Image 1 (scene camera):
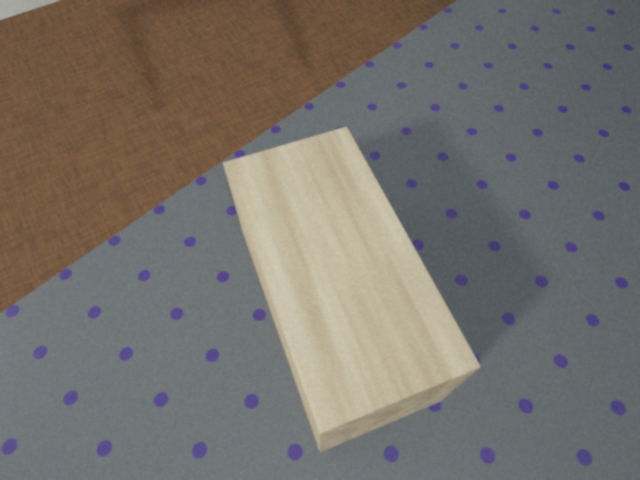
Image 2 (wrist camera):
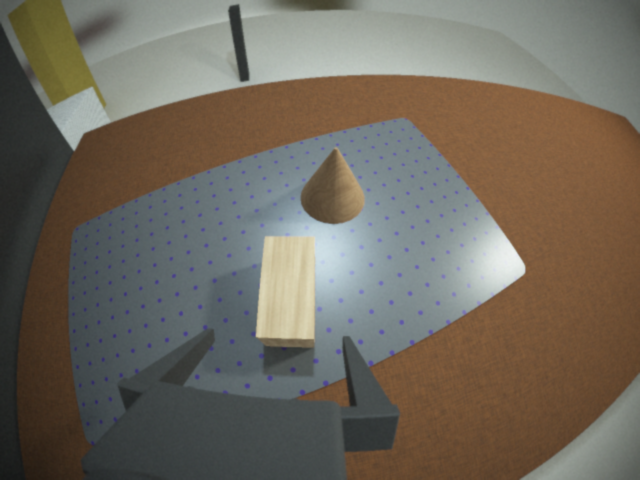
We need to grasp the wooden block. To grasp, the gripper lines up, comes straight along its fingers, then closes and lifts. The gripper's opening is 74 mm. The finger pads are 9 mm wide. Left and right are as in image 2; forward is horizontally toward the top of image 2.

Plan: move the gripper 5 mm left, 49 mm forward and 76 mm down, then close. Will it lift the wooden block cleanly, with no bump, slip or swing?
Yes

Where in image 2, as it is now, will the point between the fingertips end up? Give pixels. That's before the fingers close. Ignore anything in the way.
(285, 299)

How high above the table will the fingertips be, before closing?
46 mm

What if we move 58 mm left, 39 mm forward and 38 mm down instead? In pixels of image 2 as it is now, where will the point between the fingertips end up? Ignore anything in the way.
(211, 293)

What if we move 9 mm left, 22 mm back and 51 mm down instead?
(273, 380)

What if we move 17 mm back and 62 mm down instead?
(286, 374)

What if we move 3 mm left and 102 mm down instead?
(288, 358)
